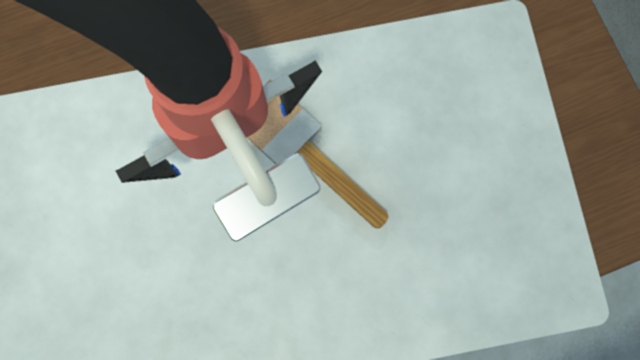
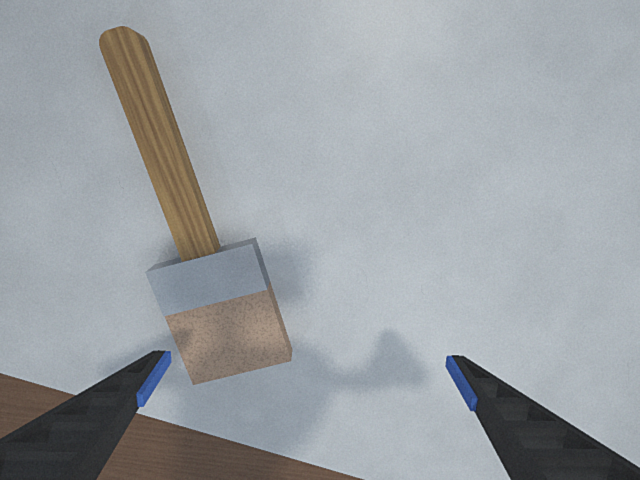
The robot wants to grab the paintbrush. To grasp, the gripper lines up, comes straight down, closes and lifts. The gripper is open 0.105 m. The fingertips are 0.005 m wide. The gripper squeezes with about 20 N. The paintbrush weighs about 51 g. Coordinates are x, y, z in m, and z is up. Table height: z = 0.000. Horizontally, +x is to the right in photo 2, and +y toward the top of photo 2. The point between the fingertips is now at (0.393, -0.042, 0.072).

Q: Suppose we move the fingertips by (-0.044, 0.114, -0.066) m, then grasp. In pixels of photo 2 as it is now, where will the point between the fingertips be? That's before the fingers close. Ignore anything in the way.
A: (215, 66)

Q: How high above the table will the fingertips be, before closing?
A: 0.005 m

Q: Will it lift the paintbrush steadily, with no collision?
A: Yes.

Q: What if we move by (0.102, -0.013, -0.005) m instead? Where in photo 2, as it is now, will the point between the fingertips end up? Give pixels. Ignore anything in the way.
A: (559, 377)

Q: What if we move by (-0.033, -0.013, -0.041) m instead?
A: (244, 335)

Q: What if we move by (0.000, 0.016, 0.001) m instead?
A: (309, 321)

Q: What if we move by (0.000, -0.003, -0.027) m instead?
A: (310, 330)

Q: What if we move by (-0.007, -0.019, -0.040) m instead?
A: (296, 347)

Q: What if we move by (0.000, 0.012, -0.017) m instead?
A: (309, 311)
